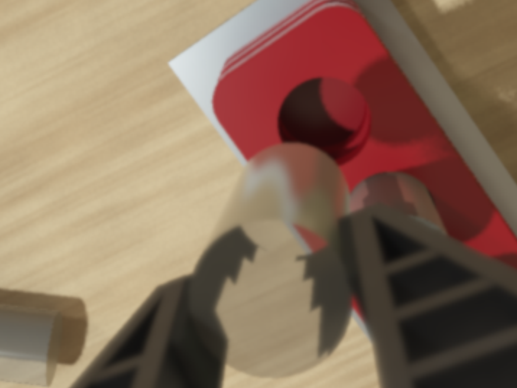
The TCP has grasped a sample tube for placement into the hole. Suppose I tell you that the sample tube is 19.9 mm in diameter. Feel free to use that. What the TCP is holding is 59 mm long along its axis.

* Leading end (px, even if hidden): (291, 198)
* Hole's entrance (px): (324, 123)
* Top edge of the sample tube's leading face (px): (292, 147)
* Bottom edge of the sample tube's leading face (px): (290, 249)
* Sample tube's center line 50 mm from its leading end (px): (274, 278)
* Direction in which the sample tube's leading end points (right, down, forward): [0.10, -0.14, 0.99]
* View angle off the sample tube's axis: 12 deg
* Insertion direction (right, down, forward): [0.05, -0.21, 0.98]
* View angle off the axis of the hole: 12 deg
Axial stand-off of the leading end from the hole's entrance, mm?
Hard to tell when looking along the axis: probably 42 to 68 mm. A side view would settle it.
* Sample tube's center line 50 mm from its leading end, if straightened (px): (292, 304)
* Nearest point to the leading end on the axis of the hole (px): (334, 190)
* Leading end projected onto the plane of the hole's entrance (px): (291, 129)
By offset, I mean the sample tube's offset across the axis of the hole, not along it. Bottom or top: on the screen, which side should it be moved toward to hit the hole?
top
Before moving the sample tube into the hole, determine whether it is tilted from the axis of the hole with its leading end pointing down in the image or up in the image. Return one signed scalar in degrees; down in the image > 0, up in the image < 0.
+4
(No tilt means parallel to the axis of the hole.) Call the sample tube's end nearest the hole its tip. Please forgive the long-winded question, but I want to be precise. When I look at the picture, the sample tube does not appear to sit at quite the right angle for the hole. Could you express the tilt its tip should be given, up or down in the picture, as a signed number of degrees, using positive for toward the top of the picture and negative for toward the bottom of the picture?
+4°
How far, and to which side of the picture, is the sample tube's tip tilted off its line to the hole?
3° to the right
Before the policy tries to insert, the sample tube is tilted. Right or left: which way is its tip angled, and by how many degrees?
Right, 3 degrees
